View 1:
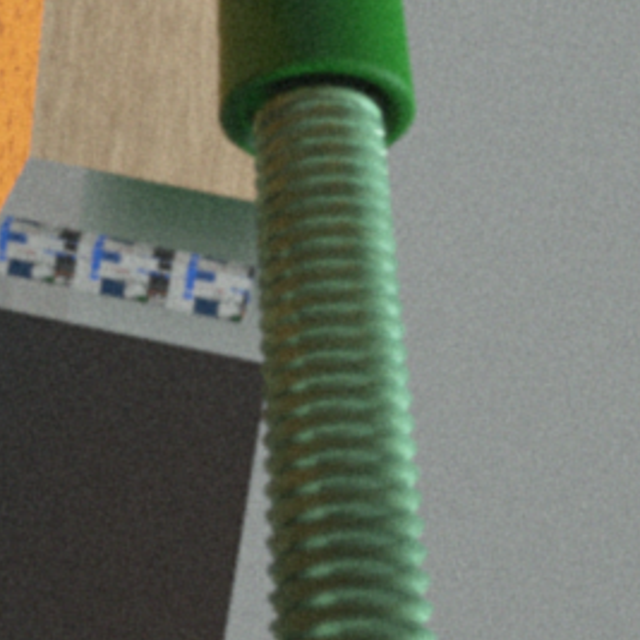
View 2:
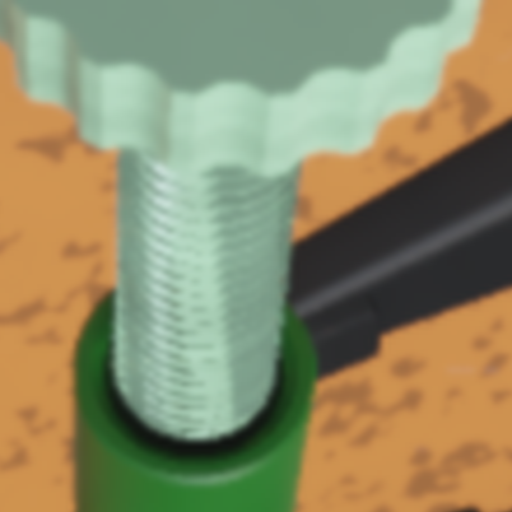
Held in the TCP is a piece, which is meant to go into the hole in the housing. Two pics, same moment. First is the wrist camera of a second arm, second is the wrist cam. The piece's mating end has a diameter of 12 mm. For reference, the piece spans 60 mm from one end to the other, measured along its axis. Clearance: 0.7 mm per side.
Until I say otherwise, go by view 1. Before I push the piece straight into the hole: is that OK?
Yes. It's lined up and straight, so guide it straight in.
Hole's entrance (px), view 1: [317, 119]
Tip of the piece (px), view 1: [317, 120]
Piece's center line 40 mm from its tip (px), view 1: [348, 586]
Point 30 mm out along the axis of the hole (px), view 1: [339, 446]
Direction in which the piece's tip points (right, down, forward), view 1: [-0.01, -0.78, 0.63]
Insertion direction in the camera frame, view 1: [-0.01, -0.78, 0.63]
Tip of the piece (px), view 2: [194, 366]
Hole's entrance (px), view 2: [194, 367]
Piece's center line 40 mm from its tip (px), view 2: [216, 74]
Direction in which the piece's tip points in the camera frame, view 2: [0.00, 0.54, 0.84]
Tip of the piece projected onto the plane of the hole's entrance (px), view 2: [194, 367]
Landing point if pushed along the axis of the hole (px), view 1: [317, 119]
